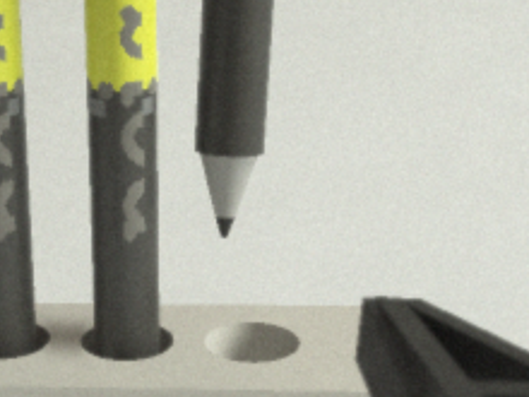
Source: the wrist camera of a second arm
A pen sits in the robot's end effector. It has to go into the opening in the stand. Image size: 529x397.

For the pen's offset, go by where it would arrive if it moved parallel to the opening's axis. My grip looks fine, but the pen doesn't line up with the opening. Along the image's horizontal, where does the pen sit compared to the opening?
To the left of it.
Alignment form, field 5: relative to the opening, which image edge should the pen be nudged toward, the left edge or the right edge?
Right edge
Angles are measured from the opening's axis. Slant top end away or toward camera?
toward
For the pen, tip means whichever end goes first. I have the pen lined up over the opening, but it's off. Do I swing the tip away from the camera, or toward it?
Away from the camera.
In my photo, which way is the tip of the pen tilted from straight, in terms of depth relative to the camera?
Toward the camera
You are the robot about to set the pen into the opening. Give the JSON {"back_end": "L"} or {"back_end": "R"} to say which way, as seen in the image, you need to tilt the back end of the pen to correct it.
{"back_end": "L"}
